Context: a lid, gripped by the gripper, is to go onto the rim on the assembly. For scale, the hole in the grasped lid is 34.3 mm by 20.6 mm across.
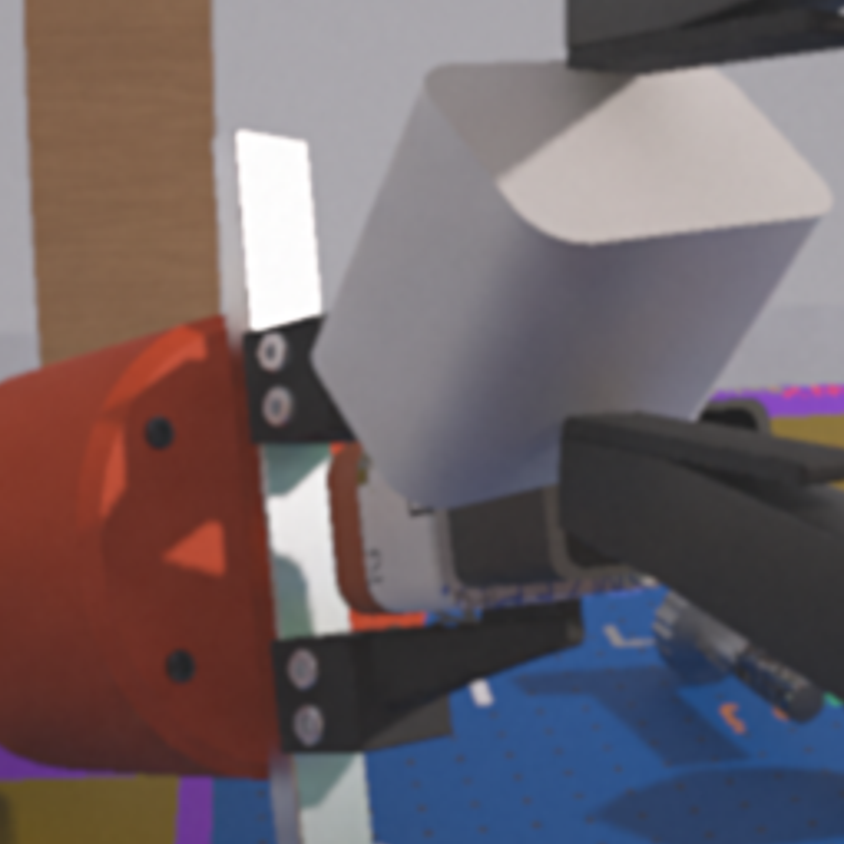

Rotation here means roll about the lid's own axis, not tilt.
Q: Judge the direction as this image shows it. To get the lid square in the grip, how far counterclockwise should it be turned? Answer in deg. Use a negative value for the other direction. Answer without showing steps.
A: -9
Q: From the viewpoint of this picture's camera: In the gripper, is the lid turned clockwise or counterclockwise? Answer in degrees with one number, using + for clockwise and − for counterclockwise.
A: -9
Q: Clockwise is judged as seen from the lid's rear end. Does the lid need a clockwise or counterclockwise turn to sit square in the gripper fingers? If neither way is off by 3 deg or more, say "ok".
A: clockwise
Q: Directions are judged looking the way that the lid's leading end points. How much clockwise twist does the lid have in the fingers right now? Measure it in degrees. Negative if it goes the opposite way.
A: -9
